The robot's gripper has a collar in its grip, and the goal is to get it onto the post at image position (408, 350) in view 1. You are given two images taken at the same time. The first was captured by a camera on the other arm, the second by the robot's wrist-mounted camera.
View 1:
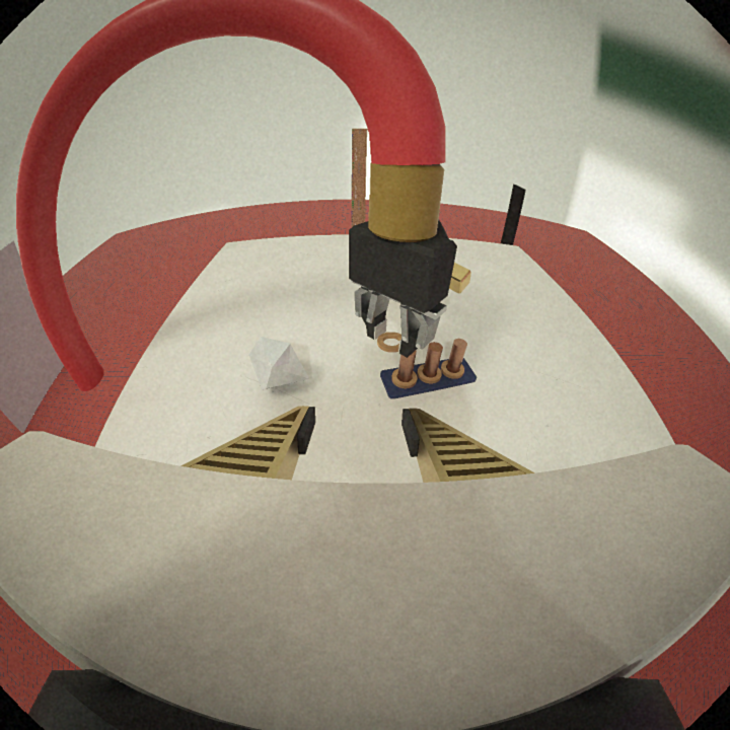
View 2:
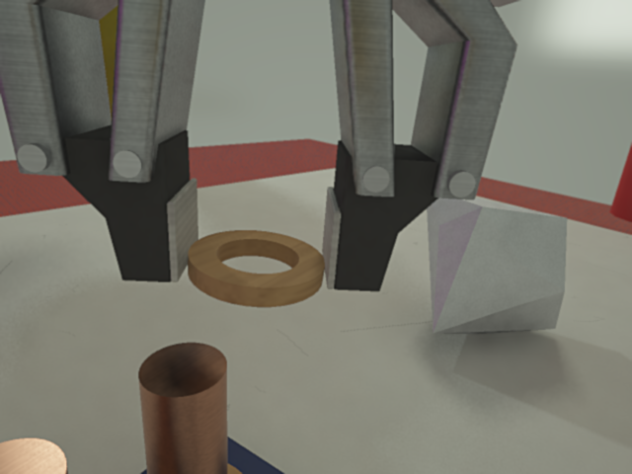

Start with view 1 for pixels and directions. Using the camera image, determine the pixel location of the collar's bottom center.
(391,343)
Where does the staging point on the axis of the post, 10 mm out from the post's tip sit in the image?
(409,343)
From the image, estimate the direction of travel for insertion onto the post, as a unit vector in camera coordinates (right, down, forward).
[-0.02, 0.72, 0.70]
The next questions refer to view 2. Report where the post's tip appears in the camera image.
(183,367)
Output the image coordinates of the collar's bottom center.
(256,273)
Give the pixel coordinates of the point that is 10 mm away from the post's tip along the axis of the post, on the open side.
(181,322)
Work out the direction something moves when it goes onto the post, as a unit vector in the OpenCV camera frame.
[-0.07, 0.93, 0.35]
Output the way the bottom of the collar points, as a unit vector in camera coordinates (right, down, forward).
[-0.14, 0.93, 0.35]
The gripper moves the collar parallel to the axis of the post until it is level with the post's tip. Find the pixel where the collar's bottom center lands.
(255,324)
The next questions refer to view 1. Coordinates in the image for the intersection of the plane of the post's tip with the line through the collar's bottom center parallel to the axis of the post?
(390,353)
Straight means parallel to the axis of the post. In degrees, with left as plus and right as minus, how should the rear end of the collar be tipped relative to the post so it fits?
-3°
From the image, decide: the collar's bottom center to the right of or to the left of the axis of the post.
left
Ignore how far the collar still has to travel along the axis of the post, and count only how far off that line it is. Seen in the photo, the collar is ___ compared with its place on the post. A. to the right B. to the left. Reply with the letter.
B
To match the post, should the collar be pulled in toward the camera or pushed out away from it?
Pushed out
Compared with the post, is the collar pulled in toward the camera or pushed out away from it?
Pulled in
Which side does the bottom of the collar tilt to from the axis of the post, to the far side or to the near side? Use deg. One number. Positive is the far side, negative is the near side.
-2
